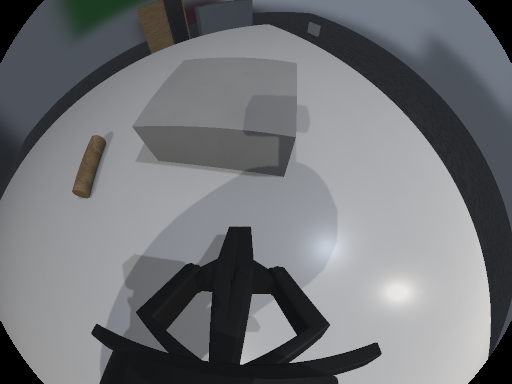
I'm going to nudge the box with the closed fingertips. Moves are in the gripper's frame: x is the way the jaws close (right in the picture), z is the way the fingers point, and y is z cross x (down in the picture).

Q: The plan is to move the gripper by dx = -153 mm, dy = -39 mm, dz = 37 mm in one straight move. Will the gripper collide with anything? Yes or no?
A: No
